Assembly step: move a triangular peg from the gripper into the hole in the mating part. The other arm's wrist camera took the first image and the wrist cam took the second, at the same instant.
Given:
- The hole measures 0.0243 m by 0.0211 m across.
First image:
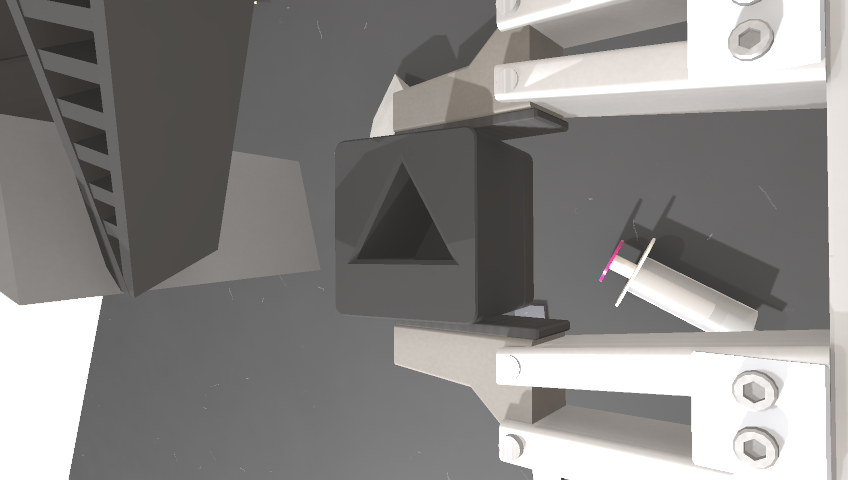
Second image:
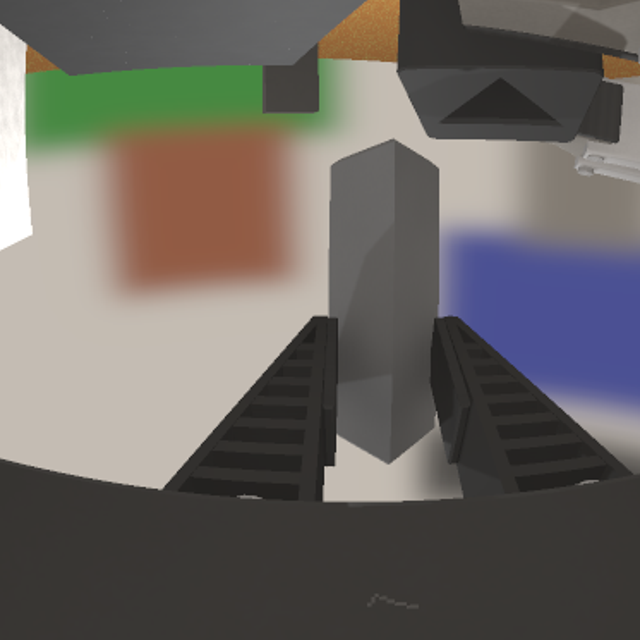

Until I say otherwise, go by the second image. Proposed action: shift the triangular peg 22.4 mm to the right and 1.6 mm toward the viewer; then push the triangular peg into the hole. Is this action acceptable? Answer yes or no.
No. Tilt the triangular peg's rear end 3 degrees to the left, pivoting on its leading end. Twist it 18 degrees anticlockwise, as seen from its rear end. Then make that move, and push it straight in.
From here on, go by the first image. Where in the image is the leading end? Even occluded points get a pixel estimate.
(289, 222)
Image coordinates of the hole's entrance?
(400, 226)
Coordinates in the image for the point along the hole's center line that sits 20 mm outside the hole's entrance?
(341, 223)
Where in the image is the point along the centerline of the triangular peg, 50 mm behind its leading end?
(41, 221)
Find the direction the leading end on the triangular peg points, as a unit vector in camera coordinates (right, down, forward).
[0.45, -0.02, 0.89]
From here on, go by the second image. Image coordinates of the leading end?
(388, 153)
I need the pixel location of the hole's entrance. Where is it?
(500, 110)
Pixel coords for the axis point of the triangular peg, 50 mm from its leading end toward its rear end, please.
(384, 403)
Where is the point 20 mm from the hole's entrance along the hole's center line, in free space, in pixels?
(499, 209)
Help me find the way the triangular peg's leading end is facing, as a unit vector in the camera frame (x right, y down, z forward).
[0.01, -1.00, 0.03]
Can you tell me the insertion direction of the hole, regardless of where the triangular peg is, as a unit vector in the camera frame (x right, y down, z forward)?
[0.07, -1.00, 0.05]
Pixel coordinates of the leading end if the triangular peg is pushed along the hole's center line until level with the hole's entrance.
(390, 109)
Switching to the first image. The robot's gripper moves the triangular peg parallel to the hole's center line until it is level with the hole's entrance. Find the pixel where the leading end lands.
(318, 224)
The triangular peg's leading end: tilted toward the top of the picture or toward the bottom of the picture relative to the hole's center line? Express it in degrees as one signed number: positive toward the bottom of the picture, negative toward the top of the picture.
-2
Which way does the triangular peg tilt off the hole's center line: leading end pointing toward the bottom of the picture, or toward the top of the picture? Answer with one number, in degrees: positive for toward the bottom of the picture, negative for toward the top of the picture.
-2
